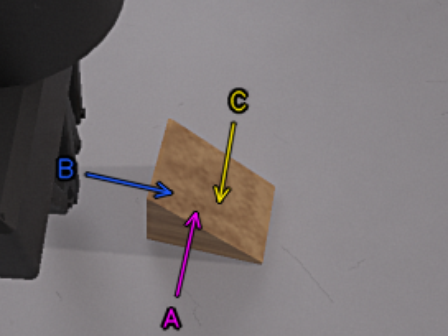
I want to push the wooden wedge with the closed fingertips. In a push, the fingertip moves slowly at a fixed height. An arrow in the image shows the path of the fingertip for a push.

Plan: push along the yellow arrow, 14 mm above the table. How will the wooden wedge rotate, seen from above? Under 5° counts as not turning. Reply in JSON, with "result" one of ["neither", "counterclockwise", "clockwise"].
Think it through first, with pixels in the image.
The push goes from (233, 123) to (219, 201).
In the image, it goes mostly down.
The center of mass is at (197, 196).
The push's line passes right of the center of mass.
Pushing down, right of the center of mass, turns it clockwise.
Answer: {"result": "clockwise"}
